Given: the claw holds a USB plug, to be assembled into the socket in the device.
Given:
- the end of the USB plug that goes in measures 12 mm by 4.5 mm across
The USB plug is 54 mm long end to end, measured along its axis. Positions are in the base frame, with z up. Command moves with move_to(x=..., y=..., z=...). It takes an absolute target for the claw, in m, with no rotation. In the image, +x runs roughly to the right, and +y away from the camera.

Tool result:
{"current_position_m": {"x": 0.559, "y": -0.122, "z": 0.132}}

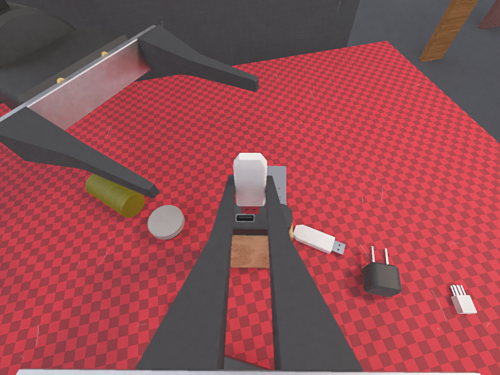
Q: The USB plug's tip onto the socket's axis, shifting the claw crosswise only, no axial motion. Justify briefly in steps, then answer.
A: Now at {"x": 0.559, "y": -0.122, "z": 0.132}
Move by {"x": -0.004, "y": -0.001, "z": 0.000}
x: 0.559 - 0.004 = 0.555
y: -0.122 - 0.001 = -0.123
z: 0.132 + 0.000 = 0.132
Answer: move_to(x=0.555, y=-0.123, z=0.132)
